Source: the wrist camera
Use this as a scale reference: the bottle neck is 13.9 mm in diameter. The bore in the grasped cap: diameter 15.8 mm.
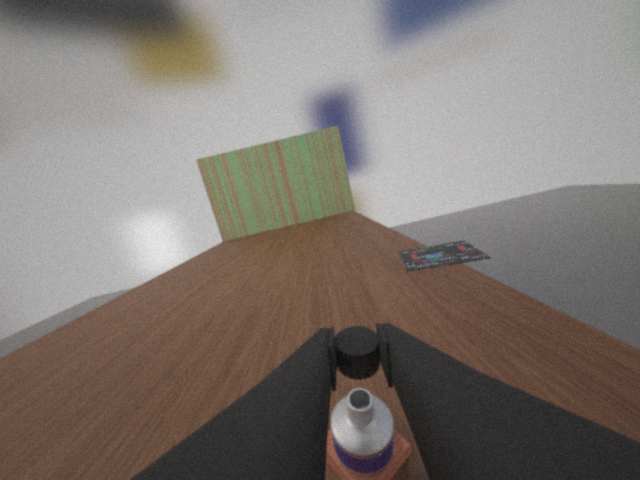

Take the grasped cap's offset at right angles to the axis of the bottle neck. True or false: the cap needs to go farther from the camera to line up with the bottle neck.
True
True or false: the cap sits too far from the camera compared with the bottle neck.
False
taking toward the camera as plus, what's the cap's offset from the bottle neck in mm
+7 mm
